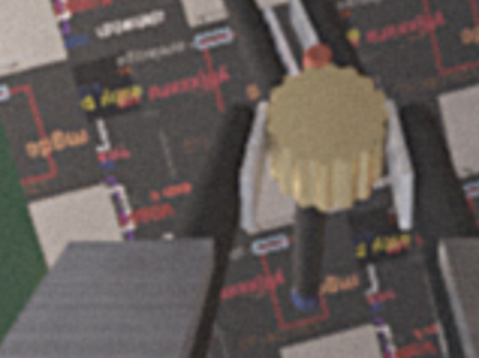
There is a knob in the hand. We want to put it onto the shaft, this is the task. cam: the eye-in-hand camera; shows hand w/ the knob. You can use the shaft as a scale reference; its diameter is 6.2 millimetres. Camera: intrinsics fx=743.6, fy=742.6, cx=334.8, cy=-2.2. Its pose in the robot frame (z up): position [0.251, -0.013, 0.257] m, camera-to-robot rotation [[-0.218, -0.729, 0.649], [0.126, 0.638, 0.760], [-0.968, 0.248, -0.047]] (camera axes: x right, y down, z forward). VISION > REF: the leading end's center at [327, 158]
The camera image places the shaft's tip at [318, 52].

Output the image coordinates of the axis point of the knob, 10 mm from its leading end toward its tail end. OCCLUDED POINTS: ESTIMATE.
[327, 130]

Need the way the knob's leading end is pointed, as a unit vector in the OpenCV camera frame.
[-0.01, 0.71, 0.70]

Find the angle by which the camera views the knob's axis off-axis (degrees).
33.4

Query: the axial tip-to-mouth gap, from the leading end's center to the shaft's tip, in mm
1.0

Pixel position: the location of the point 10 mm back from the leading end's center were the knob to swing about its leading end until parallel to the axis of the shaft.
[329, 133]

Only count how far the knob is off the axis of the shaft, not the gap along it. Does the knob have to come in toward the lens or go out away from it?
out

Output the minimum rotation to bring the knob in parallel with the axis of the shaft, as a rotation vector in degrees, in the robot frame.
[2, 1, -4]

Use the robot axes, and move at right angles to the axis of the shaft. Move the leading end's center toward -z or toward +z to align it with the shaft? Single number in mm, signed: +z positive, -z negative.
-4.0

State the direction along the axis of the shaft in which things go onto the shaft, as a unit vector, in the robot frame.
[0.00, 0.98, 0.18]

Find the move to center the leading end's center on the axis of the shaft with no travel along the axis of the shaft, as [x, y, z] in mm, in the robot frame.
[28.8, 0.7, -4.0]

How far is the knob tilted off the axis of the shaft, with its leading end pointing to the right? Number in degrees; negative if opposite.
2.4

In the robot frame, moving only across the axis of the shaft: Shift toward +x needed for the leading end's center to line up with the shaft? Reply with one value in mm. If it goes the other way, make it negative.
28.8
